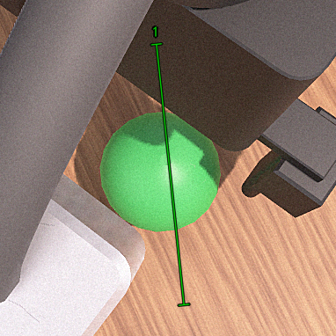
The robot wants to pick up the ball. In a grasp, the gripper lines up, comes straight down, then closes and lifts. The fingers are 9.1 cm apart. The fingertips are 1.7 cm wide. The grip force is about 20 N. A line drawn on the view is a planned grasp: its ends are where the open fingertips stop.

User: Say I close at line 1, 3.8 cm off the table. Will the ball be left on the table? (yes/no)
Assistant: yes
